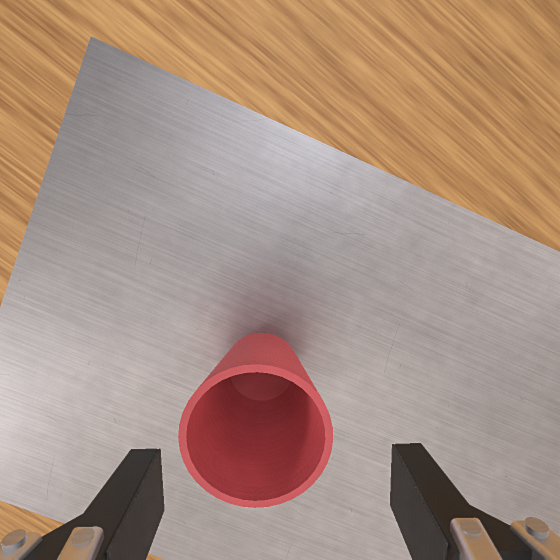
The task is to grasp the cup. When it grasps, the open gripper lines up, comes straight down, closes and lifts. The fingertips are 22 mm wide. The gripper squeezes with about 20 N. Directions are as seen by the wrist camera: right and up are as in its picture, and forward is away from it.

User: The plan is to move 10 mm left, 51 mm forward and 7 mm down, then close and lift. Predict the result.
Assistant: It's held firmly, and lifts cleanly.

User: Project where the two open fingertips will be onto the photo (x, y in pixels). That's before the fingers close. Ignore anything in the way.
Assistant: (174, 437) and (336, 434)

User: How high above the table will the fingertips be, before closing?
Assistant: 74 mm
